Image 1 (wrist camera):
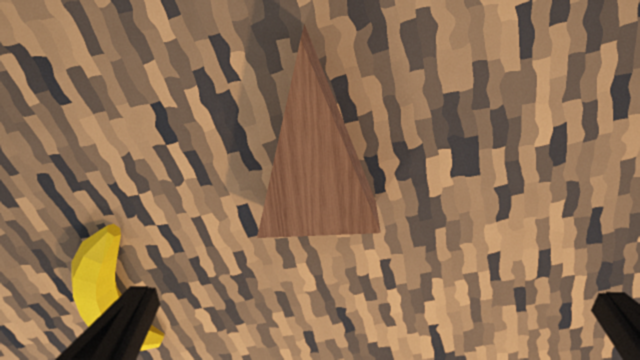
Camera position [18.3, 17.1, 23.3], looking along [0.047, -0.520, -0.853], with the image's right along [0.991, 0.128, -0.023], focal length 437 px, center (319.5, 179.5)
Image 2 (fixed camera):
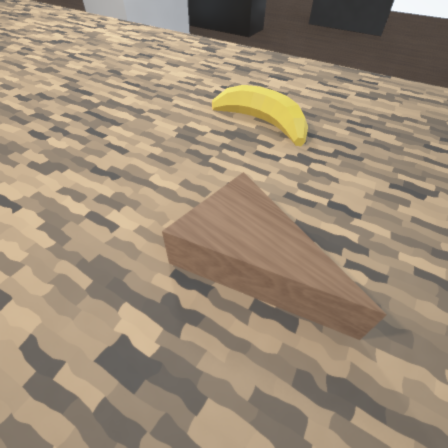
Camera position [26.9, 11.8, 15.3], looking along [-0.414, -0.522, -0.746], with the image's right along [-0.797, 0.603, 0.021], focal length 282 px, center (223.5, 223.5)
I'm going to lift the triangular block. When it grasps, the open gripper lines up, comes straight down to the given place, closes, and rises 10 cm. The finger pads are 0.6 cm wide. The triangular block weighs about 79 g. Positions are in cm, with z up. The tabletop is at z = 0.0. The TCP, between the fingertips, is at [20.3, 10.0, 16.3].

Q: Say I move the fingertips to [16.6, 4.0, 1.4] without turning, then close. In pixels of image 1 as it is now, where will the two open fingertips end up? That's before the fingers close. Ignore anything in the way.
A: [188, 170] and [354, 171]

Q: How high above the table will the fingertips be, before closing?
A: 1.4 cm

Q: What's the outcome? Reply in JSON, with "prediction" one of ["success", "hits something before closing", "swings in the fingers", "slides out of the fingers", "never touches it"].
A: {"prediction": "hits something before closing"}
